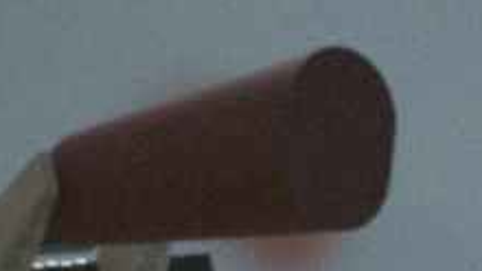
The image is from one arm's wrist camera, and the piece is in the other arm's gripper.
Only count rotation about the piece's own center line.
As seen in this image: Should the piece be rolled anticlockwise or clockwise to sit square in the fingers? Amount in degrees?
13 degrees anticlockwise
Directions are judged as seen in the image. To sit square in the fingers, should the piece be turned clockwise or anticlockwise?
Anticlockwise
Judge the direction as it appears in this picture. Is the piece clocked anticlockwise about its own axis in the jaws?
No
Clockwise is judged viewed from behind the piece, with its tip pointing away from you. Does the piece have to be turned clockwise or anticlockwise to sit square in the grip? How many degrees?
13 degrees clockwise
